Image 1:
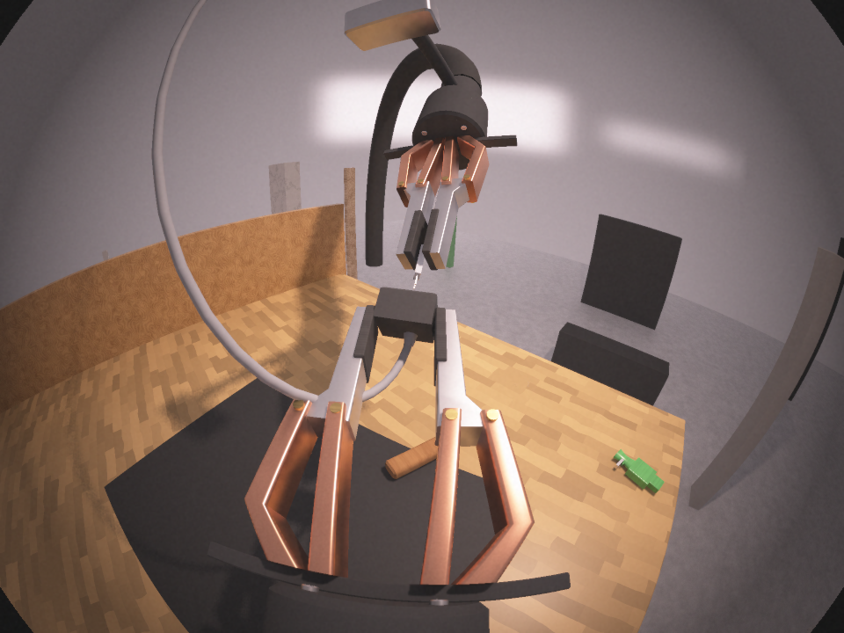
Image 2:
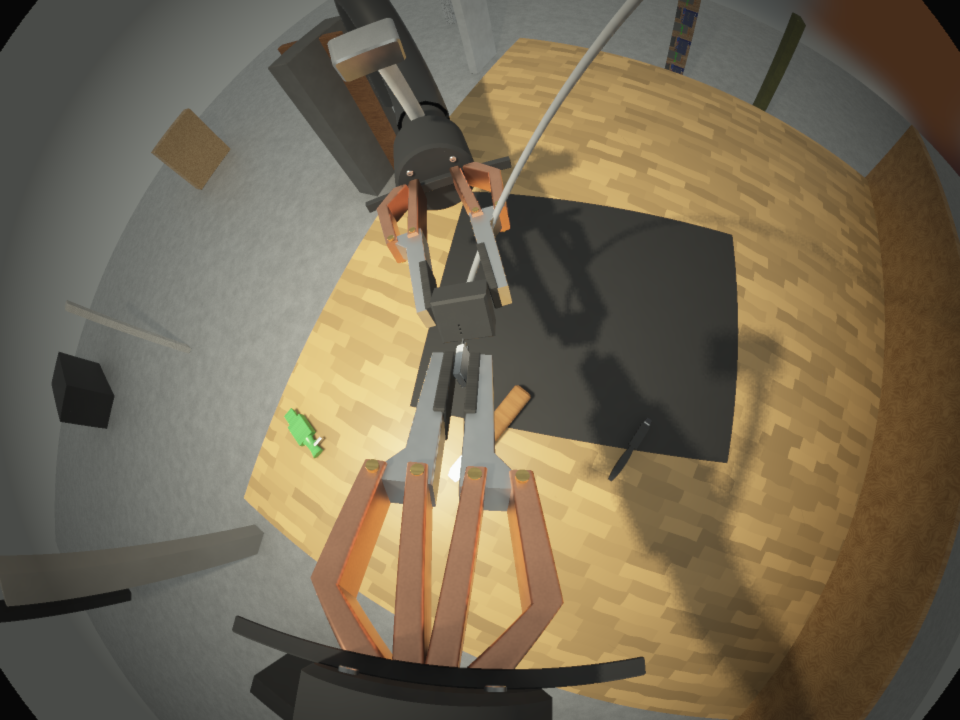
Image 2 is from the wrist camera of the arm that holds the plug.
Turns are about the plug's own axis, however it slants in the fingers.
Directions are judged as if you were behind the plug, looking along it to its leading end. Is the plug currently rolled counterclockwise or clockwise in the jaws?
counterclockwise
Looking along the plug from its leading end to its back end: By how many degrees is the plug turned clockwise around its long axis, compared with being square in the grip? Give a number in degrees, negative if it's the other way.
26.4
